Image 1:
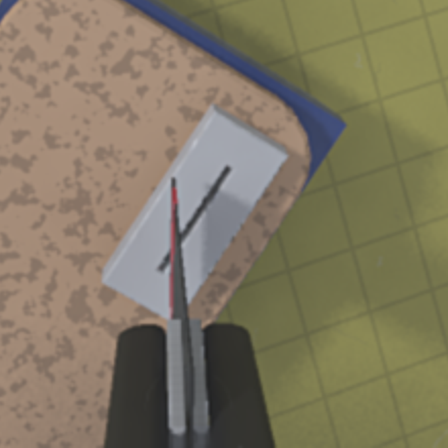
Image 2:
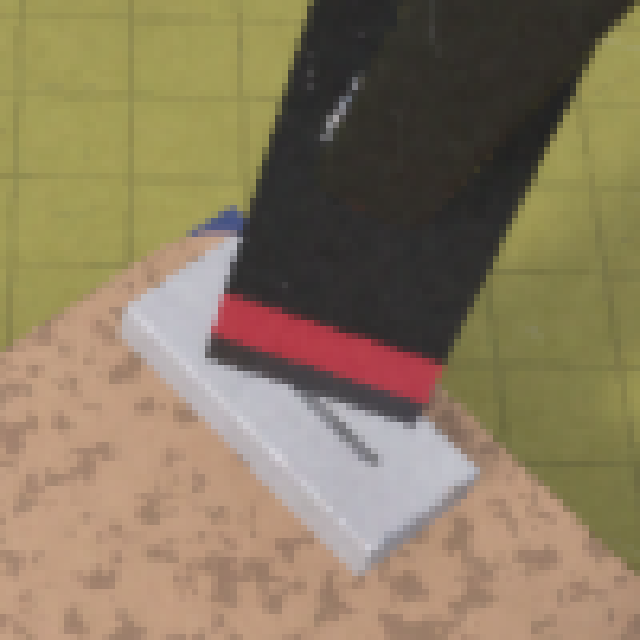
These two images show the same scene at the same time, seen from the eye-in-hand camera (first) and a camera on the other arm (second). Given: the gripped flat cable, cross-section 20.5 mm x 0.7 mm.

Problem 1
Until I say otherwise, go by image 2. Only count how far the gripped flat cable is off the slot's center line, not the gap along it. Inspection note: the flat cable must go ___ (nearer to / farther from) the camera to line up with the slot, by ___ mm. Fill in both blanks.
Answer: Farther from, 3.9 mm
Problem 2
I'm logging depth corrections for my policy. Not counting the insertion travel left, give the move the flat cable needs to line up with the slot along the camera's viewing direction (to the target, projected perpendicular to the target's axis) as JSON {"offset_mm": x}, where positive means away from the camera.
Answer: {"offset_mm": 3.9}
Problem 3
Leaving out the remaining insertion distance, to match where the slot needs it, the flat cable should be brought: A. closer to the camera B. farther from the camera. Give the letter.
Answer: B
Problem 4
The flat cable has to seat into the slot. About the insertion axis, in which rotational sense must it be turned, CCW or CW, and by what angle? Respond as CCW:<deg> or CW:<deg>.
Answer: CW:32
